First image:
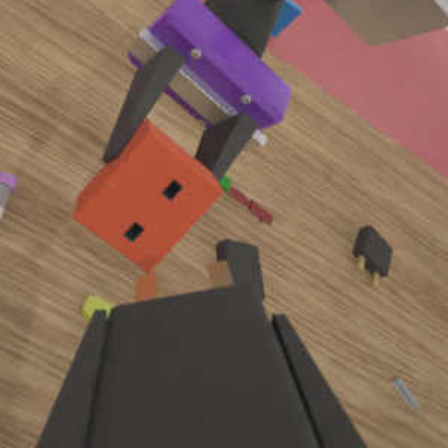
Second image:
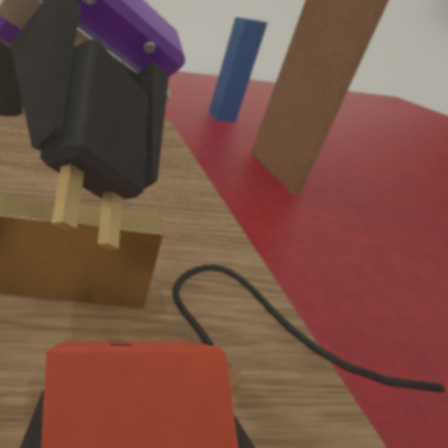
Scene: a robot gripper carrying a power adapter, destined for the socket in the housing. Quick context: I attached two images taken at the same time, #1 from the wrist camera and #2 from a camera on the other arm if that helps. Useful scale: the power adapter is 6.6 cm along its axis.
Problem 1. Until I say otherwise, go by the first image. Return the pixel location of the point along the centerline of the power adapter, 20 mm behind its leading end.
(187, 321)
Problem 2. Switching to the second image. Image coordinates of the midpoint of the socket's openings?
(118, 342)
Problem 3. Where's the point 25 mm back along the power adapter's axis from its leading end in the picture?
(96, 166)
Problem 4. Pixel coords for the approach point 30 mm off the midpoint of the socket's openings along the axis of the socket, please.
(116, 234)
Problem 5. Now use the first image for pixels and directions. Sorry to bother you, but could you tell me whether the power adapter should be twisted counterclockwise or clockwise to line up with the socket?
Counterclockwise
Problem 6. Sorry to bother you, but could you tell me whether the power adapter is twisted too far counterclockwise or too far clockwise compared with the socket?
Clockwise
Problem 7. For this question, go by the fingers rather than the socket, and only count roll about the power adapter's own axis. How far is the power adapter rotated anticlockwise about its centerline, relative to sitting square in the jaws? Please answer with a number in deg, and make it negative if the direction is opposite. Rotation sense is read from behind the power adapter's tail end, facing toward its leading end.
12
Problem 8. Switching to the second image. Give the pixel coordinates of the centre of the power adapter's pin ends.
(87, 238)
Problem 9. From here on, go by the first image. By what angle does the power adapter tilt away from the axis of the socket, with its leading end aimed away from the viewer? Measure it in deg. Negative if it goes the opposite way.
3
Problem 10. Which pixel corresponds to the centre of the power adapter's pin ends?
(182, 273)
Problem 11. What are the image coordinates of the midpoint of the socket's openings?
(153, 211)
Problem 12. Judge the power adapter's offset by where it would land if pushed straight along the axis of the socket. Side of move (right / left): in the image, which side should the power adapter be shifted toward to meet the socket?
Left
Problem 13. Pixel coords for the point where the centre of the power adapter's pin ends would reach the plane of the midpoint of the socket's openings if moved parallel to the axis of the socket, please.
(169, 225)
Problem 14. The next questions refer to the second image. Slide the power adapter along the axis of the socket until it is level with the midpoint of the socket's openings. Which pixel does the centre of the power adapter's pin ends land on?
(86, 342)
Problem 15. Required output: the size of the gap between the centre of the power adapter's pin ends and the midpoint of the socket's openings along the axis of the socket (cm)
2.9
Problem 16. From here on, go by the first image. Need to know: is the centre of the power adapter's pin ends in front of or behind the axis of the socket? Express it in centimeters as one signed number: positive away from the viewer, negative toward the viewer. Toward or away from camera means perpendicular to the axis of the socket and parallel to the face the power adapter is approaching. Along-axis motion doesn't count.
0.7
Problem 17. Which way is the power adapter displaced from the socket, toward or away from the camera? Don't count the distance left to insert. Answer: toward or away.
away
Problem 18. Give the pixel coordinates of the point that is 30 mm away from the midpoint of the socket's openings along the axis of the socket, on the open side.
(162, 259)
